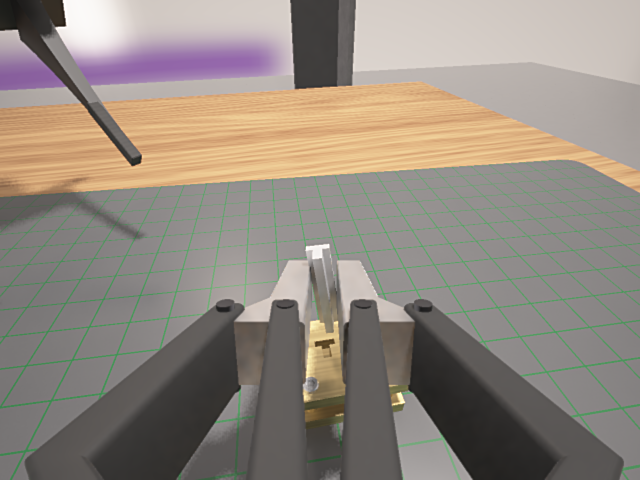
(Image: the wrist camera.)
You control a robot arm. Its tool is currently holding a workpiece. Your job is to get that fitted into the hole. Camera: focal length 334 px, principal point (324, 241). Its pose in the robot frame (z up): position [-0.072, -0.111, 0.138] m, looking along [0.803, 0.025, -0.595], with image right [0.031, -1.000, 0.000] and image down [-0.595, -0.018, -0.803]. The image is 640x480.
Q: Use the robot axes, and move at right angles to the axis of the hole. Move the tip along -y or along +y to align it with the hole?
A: +y

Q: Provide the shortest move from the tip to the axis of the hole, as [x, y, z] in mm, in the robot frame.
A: [-2.5, 1.5, 0.0]

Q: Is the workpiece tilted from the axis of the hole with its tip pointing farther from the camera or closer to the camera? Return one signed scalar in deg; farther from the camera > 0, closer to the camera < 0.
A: -6

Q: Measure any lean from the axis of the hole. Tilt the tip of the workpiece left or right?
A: Left

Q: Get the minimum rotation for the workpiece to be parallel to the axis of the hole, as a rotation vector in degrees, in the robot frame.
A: [8, -5, 0]

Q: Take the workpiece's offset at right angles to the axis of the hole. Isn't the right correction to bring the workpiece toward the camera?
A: Yes

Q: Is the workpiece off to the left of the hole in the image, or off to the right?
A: It's off to the right.

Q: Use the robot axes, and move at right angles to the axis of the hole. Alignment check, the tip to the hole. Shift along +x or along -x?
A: -x

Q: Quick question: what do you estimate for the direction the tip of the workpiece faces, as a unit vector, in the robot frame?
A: [-0.09, -0.14, -0.99]

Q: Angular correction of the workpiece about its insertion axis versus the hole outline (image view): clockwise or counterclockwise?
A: counterclockwise

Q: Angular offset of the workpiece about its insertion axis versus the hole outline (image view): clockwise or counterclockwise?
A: clockwise
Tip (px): (330, 325)
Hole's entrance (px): (326, 348)
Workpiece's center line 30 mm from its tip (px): (319, 263)
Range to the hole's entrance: 14.4 cm
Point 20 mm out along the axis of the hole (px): (326, 315)
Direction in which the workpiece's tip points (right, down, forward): [0.13, 0.85, 0.51]
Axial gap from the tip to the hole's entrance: 11.5 mm
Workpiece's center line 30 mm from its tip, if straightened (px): (330, 267)
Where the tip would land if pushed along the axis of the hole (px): (329, 343)
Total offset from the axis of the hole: 2.9 mm
